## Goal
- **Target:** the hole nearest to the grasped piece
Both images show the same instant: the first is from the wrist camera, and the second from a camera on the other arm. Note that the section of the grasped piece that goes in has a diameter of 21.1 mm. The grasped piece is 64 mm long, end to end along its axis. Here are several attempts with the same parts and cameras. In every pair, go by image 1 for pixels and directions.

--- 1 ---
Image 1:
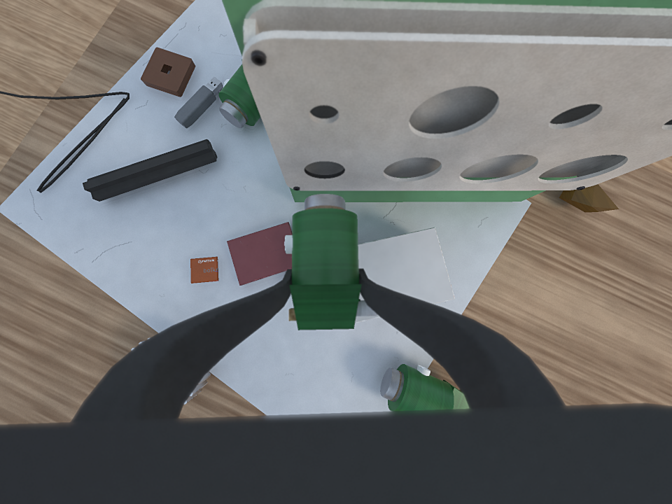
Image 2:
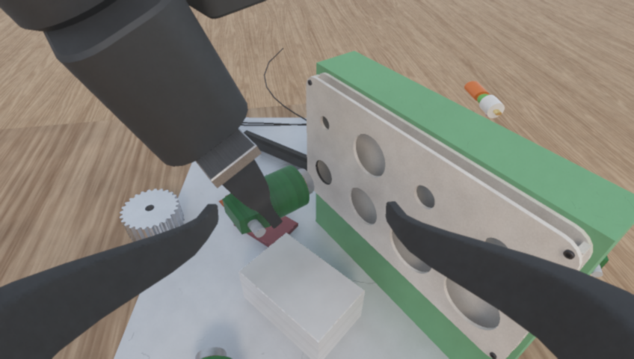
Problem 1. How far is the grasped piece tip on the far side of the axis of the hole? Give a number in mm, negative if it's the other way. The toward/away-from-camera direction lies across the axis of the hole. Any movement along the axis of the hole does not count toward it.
0

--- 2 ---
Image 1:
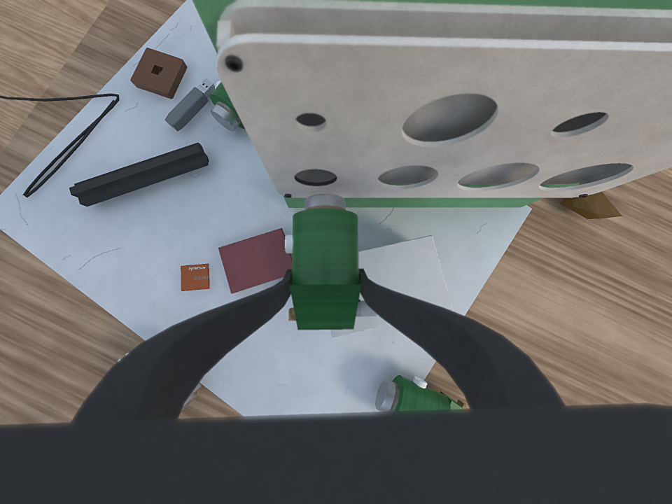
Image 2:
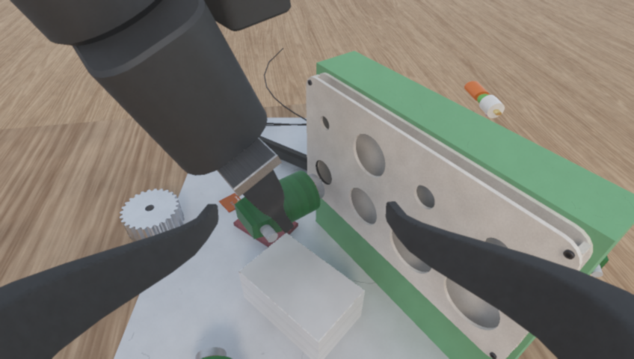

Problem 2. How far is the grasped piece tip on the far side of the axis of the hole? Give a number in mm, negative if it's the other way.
5

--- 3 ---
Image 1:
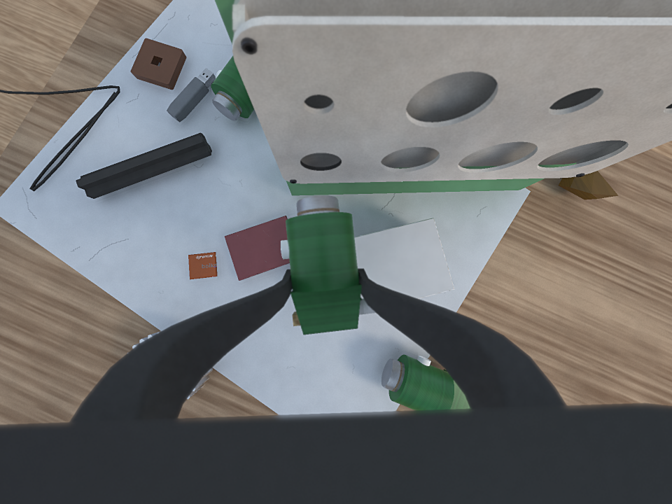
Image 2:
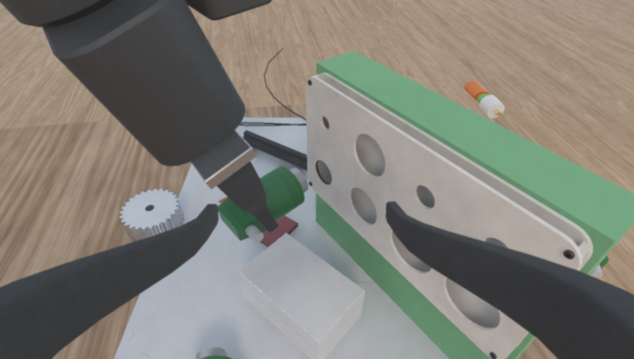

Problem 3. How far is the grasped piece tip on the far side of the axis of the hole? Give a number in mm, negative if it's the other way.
-2

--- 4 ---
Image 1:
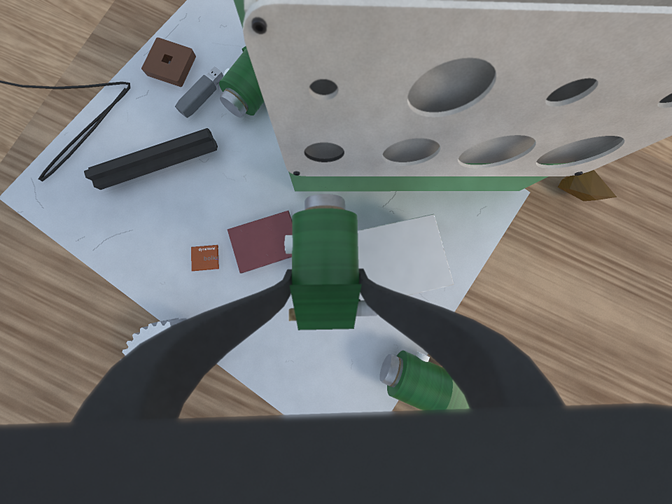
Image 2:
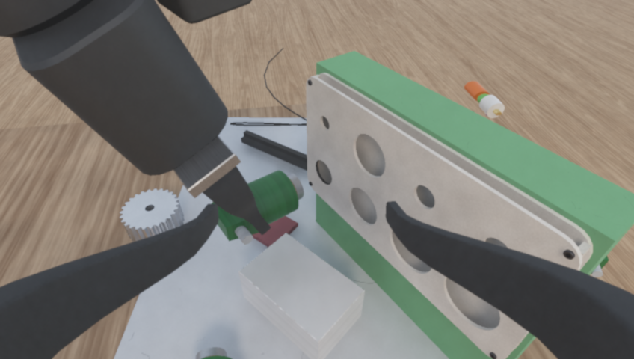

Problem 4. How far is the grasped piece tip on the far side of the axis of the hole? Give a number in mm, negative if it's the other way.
0
